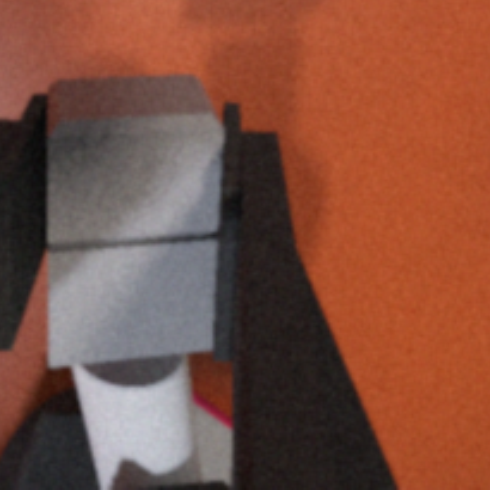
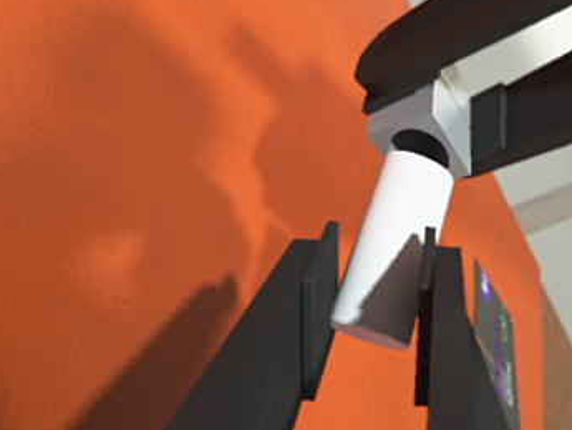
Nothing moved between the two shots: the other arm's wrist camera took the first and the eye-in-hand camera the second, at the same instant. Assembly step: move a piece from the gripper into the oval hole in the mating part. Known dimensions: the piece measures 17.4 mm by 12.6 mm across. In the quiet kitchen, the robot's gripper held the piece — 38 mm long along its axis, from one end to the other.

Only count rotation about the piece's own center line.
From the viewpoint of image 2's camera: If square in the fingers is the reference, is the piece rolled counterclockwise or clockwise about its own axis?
Clockwise
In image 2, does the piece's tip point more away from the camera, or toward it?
Away
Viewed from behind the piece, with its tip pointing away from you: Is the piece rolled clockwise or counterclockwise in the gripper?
Clockwise
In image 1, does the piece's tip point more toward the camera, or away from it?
Toward
